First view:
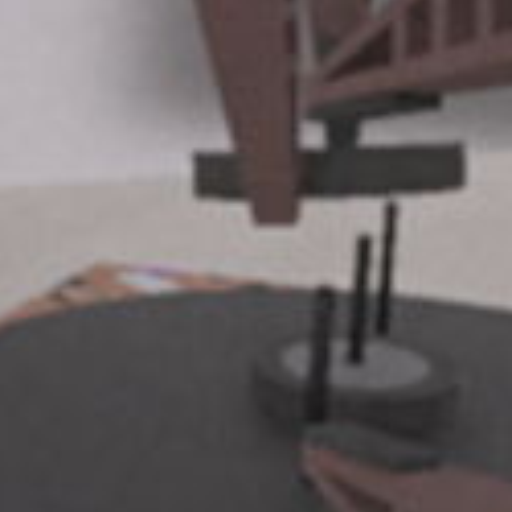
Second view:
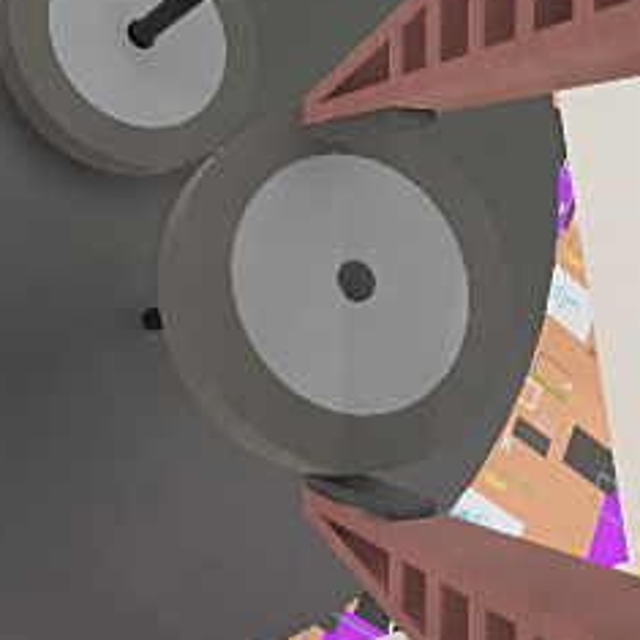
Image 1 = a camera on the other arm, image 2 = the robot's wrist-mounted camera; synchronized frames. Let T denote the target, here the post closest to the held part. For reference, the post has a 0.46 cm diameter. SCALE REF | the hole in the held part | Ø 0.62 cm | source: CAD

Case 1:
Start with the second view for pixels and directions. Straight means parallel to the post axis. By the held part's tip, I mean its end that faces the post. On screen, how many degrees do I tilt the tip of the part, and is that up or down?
6°, up
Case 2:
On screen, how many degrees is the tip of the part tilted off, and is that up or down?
6°, down
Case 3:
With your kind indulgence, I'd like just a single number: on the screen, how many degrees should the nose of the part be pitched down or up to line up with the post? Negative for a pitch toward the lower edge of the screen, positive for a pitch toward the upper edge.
+6°
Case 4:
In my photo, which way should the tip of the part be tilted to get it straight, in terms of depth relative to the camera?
Toward the camera
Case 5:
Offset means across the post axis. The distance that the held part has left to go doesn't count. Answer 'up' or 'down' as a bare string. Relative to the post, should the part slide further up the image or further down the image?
up
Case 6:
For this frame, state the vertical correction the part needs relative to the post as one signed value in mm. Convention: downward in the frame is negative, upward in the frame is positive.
+3 mm
